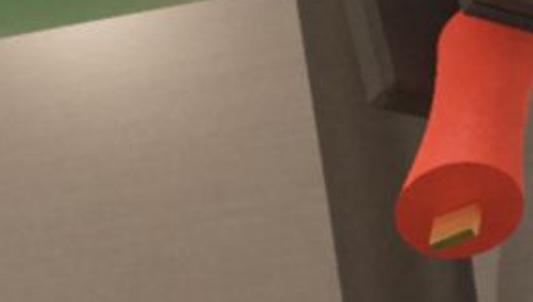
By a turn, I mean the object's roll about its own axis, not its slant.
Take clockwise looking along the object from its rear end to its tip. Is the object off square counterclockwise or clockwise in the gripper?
counterclockwise
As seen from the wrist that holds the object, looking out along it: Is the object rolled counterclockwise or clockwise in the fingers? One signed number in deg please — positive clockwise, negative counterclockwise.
-23
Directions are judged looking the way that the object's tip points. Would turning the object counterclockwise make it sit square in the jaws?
no
